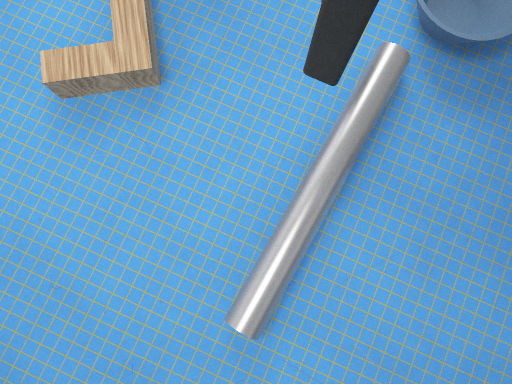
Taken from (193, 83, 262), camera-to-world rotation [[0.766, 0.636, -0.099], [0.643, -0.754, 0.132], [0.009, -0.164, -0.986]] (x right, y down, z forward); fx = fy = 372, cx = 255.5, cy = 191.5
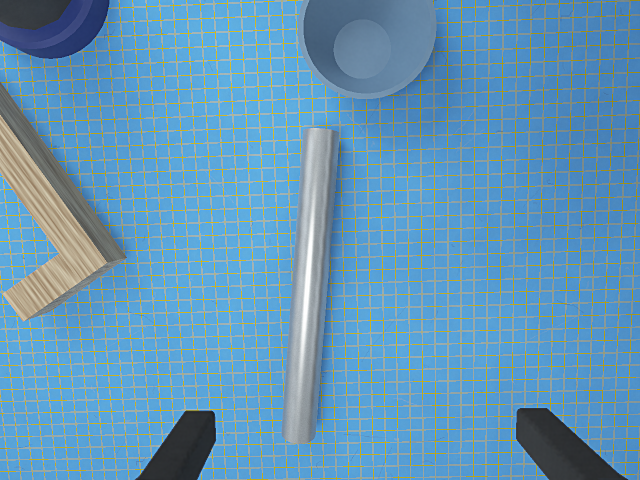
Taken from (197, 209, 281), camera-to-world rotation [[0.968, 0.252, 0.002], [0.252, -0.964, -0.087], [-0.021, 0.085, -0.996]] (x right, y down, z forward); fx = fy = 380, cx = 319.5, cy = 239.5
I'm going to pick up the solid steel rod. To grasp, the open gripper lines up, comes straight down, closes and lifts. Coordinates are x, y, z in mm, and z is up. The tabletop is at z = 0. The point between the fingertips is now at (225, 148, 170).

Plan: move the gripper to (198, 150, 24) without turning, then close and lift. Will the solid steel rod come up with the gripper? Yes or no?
No

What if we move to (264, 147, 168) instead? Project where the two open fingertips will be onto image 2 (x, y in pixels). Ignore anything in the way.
(340, 457) and (636, 455)

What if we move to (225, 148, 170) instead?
(216, 423) and (516, 421)

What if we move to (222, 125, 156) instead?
(206, 460) and (470, 459)

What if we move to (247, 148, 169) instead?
(287, 443) and (586, 441)

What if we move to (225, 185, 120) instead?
(270, 278) and (483, 275)

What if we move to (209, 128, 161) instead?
(164, 453) and (437, 452)
